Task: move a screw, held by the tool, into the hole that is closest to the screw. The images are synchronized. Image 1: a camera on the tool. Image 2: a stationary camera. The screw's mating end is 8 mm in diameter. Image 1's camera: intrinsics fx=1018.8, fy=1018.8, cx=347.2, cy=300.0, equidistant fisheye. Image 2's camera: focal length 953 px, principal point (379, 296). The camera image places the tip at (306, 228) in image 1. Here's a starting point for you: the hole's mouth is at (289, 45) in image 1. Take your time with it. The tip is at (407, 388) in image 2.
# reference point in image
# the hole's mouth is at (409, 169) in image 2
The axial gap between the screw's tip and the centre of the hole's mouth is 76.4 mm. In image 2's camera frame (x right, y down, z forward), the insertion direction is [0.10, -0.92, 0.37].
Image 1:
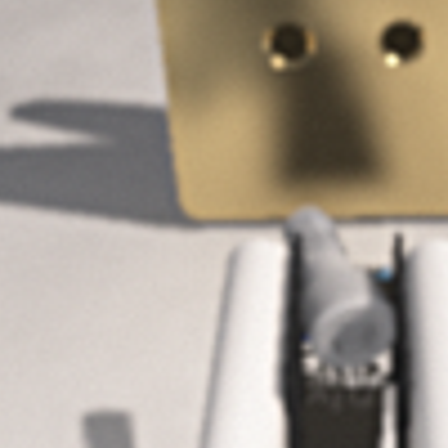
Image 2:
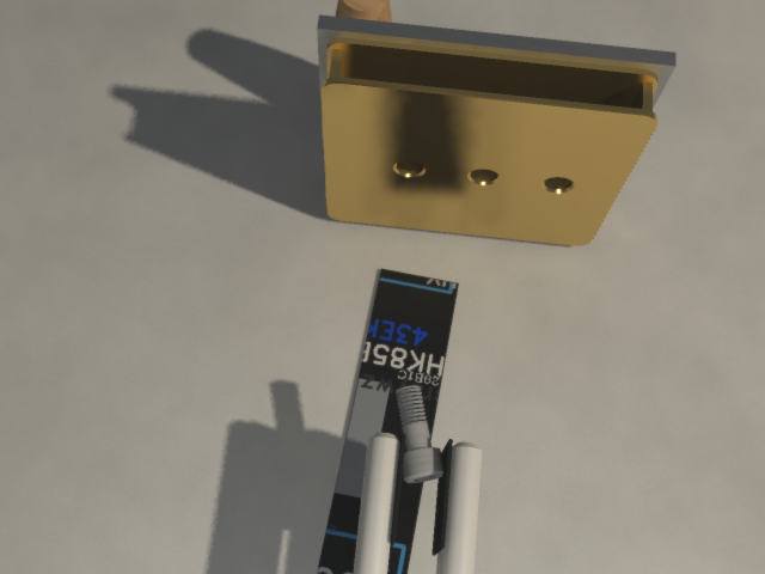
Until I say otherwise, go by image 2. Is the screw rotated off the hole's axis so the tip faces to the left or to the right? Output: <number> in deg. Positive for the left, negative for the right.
16

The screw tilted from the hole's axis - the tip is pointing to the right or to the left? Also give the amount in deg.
left, 16°

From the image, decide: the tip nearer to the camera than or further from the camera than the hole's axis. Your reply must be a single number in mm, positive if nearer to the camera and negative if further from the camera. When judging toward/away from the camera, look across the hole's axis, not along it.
0.8

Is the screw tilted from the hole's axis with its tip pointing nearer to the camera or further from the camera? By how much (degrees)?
nearer, 1°
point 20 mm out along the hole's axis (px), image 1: (284, 82)
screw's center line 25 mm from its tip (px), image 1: (350, 326)
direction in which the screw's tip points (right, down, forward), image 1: [-0.27, -0.59, 0.76]
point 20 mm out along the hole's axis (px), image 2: (403, 222)
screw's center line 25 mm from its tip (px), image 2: (423, 469)
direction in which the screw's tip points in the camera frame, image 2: [-0.17, -0.92, 0.34]
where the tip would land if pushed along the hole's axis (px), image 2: (429, 170)
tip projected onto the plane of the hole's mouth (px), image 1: (318, 40)

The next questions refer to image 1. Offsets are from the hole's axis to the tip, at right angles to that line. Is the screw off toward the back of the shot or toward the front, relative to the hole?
Toward the front

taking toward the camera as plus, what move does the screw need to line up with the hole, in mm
-1.8 mm

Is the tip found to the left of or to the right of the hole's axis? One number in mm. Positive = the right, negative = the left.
6.4
